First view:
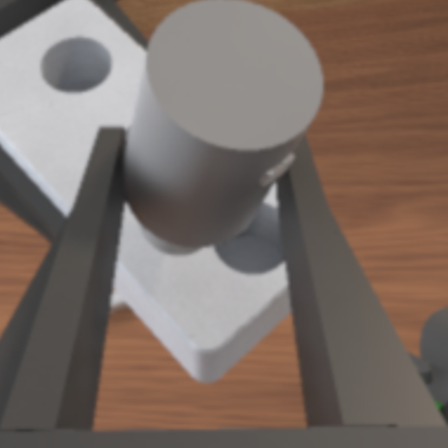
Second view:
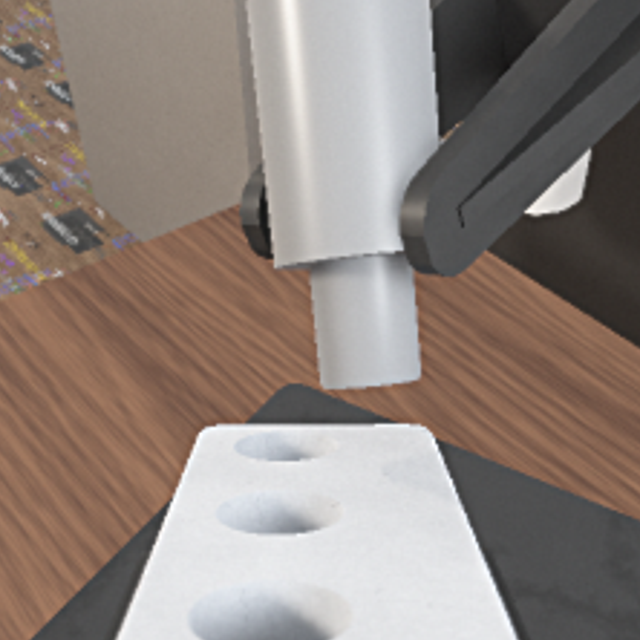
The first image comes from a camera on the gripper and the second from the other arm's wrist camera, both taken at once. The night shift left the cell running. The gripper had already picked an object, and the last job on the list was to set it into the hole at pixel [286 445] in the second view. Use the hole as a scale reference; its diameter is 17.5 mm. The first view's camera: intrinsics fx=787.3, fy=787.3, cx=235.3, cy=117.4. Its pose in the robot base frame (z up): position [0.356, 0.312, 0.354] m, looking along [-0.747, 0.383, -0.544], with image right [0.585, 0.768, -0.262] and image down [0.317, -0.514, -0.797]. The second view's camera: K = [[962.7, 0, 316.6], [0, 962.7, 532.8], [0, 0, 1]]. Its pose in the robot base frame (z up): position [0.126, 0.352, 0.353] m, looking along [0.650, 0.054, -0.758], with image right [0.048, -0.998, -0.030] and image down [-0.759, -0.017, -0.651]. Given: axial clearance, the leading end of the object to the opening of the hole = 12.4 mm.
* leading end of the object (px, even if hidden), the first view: [176, 220]
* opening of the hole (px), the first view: [252, 236]
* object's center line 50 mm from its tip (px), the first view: [230, 84]
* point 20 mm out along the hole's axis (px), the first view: [258, 191]
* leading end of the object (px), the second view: [371, 383]
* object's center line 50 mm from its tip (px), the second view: [339, 26]
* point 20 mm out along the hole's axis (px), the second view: [284, 323]
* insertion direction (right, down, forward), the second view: [0.00, 0.93, 0.37]
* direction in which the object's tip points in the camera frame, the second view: [0.10, 0.97, 0.22]
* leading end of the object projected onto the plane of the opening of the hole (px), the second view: [369, 460]
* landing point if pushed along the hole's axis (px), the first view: [178, 247]
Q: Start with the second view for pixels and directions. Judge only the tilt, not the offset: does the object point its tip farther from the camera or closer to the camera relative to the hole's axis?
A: closer
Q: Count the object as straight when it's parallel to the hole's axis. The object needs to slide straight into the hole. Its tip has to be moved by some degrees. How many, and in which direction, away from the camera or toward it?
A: 9 degrees, away from the camera.
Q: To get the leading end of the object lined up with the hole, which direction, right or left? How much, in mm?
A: left, 13 mm
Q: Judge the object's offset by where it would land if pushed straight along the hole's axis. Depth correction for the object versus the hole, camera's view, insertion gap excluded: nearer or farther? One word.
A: farther
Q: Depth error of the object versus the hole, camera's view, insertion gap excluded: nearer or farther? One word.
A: nearer
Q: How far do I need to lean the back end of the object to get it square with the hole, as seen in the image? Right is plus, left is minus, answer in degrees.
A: 6°
